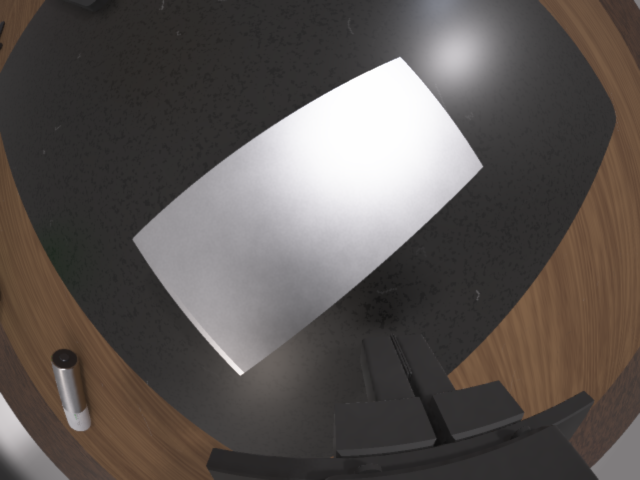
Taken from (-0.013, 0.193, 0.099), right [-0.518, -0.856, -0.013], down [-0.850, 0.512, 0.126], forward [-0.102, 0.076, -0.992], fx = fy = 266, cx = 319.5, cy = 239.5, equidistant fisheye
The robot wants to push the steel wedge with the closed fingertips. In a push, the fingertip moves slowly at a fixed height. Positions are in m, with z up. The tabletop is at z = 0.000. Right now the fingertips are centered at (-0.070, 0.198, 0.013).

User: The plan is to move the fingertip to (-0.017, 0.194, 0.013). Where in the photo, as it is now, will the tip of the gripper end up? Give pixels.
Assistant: (326, 216)

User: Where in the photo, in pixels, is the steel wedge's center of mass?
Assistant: (292, 221)

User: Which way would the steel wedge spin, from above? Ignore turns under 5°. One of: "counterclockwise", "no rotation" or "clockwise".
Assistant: counterclockwise

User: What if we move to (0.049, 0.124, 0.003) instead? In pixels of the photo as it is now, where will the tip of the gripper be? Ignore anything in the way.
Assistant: (381, 11)

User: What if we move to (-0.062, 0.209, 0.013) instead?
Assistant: (354, 344)

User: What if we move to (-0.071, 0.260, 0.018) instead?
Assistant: (255, 415)
